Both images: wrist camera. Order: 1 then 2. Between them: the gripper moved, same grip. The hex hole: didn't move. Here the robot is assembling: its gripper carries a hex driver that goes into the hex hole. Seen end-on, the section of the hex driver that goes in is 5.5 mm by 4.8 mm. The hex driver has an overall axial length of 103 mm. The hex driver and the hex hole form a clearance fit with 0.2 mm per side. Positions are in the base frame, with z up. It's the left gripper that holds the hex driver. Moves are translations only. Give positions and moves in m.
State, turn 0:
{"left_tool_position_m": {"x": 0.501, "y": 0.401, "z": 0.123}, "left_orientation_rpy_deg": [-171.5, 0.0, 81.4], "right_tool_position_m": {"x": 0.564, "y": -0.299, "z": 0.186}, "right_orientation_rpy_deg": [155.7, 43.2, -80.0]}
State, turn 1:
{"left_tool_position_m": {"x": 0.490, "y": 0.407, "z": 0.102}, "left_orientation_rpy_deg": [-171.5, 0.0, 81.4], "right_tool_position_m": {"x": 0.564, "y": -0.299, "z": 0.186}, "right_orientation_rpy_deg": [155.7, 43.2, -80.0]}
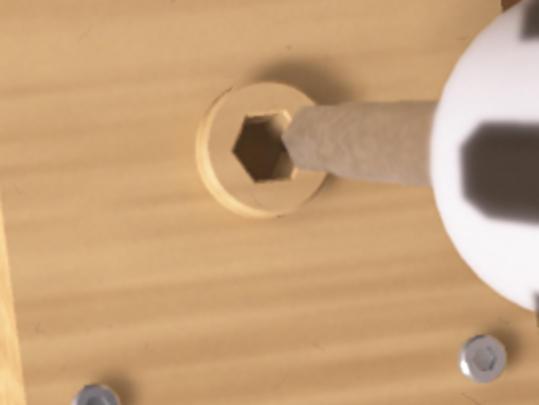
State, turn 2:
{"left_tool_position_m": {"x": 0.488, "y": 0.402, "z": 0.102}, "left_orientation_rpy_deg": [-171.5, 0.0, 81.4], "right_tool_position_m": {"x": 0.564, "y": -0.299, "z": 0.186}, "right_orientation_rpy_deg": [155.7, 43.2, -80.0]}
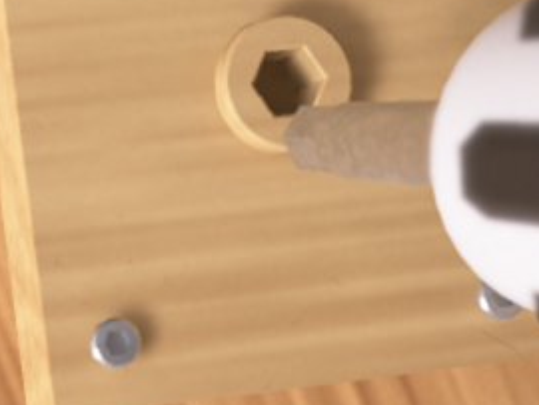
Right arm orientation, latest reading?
[155.7, 43.2, -80.0]
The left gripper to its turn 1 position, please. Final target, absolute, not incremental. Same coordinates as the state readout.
{"x": 0.490, "y": 0.407, "z": 0.102}
